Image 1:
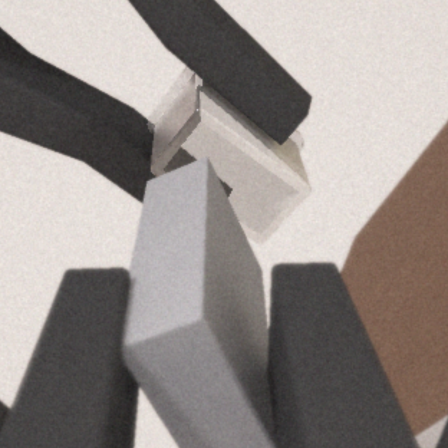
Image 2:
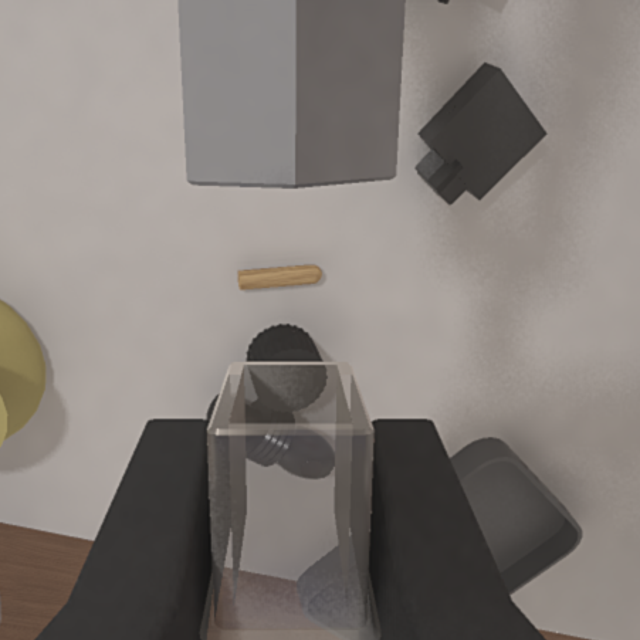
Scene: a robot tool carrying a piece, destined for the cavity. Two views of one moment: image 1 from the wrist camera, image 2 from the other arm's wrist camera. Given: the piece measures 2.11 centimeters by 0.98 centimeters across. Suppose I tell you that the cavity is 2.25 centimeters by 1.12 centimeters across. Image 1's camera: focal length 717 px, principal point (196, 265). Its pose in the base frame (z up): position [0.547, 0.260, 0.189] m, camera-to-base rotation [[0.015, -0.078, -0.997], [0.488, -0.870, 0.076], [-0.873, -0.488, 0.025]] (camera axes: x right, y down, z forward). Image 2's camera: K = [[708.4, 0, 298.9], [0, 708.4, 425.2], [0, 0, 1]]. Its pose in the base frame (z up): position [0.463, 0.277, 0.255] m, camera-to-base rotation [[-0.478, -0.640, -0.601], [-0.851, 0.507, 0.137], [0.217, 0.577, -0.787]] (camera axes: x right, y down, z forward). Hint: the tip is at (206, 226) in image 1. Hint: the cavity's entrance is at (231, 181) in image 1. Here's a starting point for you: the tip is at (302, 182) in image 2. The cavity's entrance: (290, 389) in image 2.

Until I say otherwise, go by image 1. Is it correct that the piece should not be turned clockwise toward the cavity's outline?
Yes
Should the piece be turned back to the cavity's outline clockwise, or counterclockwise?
counterclockwise
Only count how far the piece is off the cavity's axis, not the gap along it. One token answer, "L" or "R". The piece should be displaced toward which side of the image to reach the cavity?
R
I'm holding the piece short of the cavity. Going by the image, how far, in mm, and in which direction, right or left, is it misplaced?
4.7 mm, left
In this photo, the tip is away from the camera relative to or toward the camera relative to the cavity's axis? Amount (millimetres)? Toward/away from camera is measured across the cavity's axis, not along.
2.9 mm toward
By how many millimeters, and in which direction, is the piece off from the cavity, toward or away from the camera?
2.9 mm toward the camera
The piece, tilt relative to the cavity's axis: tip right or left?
Right
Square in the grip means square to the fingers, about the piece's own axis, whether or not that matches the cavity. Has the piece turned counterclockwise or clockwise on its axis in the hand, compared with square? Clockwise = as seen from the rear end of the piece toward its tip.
Counterclockwise
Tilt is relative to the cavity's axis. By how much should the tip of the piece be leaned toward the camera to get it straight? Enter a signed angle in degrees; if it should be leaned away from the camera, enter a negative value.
2°
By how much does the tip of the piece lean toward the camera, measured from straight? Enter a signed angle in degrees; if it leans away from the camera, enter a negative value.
-2°
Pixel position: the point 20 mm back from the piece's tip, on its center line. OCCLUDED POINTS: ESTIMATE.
(204, 299)
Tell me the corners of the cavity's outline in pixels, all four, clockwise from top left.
(200, 121), (299, 192), (260, 235), (162, 169)
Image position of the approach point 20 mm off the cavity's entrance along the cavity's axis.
(238, 237)
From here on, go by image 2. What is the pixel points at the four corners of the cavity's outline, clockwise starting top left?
(243, 364), (337, 364), (352, 423), (228, 423)
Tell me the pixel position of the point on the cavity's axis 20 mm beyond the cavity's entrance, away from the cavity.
(290, 189)
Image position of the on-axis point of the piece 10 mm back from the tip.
(303, 55)
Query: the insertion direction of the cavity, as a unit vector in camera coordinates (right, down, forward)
[0.00, 0.95, 0.32]
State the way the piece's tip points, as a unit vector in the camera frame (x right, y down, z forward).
[-0.01, 0.93, 0.36]
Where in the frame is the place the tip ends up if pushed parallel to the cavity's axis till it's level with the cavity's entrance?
(301, 404)
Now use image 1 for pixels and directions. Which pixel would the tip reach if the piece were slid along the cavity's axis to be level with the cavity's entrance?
(204, 168)
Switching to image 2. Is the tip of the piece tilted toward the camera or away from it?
away
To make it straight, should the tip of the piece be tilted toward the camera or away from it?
The tip should be tilted 3° toward the camera.
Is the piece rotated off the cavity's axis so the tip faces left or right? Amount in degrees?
0°
